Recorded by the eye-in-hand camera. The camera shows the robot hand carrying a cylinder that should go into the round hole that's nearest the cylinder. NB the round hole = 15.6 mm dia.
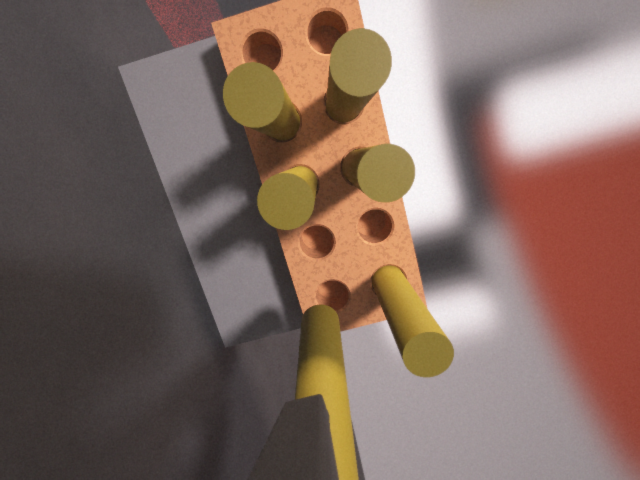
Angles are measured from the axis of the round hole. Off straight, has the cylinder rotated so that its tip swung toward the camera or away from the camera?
Toward the camera
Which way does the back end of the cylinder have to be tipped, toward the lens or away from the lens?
Toward the lens
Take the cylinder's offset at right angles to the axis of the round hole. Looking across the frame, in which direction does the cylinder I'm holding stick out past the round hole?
To the left.
